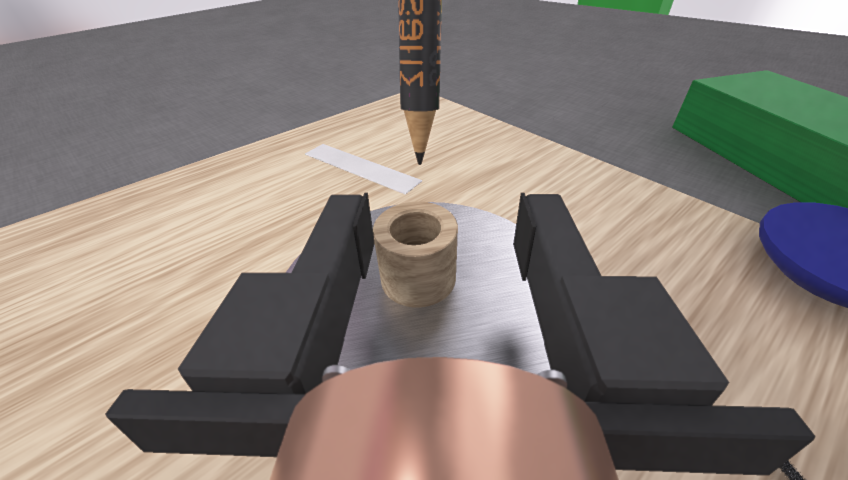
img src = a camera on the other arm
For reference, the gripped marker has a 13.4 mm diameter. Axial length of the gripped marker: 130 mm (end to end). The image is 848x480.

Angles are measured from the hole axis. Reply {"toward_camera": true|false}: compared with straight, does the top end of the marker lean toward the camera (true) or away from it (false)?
{"toward_camera": false}
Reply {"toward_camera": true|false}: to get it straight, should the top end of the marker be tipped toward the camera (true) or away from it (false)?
{"toward_camera": true}
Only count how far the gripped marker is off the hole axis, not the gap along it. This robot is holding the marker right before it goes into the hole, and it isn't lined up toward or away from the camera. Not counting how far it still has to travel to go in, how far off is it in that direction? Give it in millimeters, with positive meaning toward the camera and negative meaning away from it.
-5 mm
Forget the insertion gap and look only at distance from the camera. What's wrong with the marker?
Too far from the camera.
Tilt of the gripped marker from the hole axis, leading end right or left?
Left
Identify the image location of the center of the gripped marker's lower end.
(419, 164)
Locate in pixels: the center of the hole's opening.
(415, 226)
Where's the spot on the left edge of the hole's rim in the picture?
(389, 227)
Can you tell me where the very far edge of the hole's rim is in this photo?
(414, 210)
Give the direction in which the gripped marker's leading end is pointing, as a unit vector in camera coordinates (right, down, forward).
[-0.01, 0.89, 0.46]
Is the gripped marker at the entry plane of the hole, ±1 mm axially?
No
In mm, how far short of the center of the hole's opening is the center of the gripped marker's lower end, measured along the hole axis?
26 mm
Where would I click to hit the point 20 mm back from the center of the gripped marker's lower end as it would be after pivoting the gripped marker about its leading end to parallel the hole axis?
(417, 111)
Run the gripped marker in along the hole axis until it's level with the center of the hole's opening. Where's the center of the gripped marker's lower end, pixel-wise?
(422, 218)
